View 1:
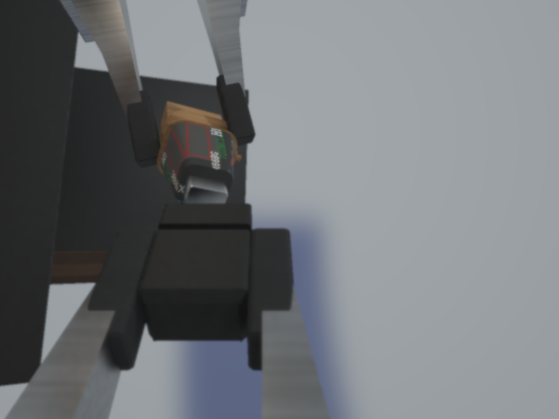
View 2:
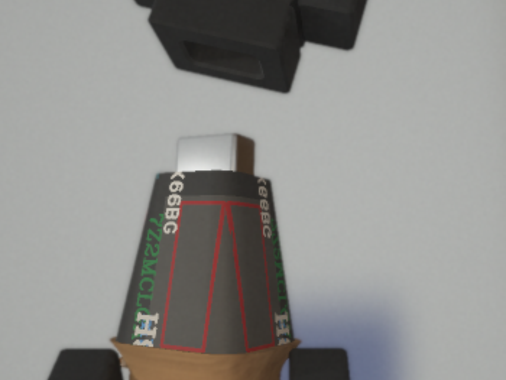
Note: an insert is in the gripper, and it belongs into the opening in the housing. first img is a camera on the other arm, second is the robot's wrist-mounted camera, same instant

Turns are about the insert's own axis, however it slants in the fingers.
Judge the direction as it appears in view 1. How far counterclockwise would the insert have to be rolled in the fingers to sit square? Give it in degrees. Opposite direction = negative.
+27
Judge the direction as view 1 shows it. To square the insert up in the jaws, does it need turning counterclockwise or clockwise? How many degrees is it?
counterclockwise, 27 degrees
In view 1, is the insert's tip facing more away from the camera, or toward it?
toward
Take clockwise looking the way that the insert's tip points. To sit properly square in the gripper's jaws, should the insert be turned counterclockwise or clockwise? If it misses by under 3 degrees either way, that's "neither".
clockwise
